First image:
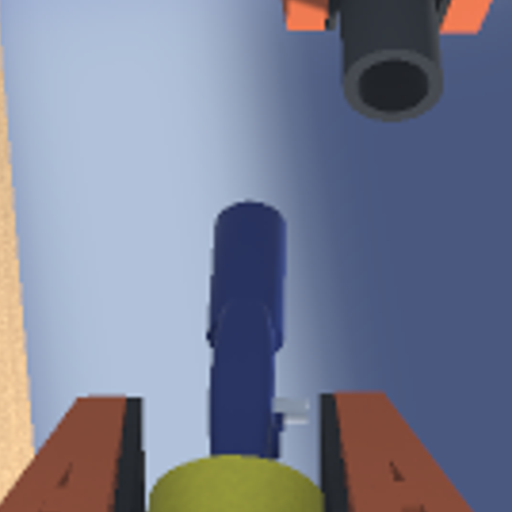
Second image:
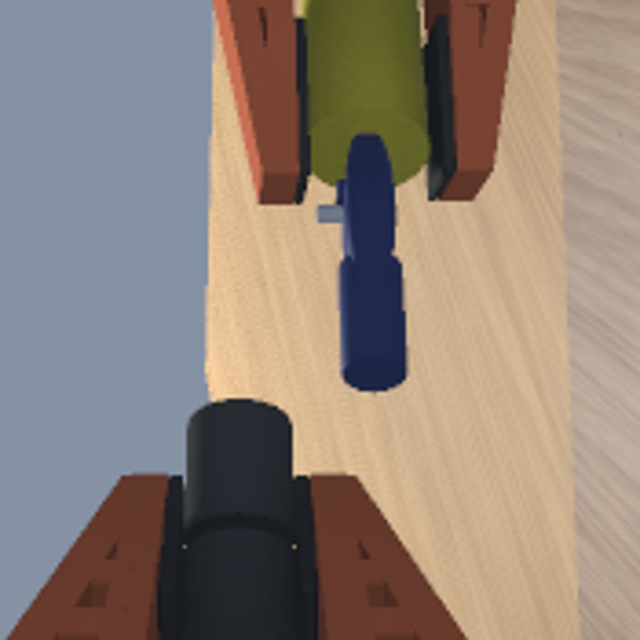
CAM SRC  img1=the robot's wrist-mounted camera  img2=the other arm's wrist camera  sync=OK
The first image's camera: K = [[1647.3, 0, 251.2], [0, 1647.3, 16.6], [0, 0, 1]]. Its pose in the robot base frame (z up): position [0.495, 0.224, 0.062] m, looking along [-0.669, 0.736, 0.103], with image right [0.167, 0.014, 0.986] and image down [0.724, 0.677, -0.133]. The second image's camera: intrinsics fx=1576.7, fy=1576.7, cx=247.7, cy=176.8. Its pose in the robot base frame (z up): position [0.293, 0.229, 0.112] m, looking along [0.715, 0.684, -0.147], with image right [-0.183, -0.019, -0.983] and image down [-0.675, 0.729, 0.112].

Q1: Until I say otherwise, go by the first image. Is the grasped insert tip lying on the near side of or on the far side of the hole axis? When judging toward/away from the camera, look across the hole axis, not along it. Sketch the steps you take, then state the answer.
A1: The first image: leading end at (250, 224), hole at (393, 86)
The second image: leading end at (374, 374), hole at (239, 427)
Let g be the gap along the axis, d the offset away from the first image's camera, and s the offset to the right in the first image
s ≈ -15.0 mm
In the first image it looks 13.1 mm out along the axis: 0.7 g + 0.72 d + 0.04 s = 13.1
In the second image it looks 5.7 mm out along the axis: 0.85 g - 0.53 d + 0.02 s = 5.7
Solving: g = 11.8 mm, d = 7.6 mm
Answer: Far side
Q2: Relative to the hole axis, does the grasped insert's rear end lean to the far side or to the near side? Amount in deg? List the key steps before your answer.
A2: Leading end at (250, 224)
30 mm back along its center line: (238, 480)
If it were straight, that would be at (245, 481)
The difference has a component of 0.5 px to the near side
At about 6.39 px/mm, that's 0.5 / 6.39 = 0.1 mm
Its rear end leans asin(0.1 / 30) = 0° that way
Answer: 0°
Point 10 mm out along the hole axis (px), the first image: (398, 156)
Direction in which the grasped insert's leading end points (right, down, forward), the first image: [0.04, -0.66, 0.75]
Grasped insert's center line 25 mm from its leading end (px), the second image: (367, 198)
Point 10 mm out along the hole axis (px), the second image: (240, 344)
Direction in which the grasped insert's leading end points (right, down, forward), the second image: [-0.02, 0.76, -0.65]
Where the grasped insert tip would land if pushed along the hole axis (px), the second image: (380, 470)
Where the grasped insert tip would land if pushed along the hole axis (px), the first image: (252, 140)
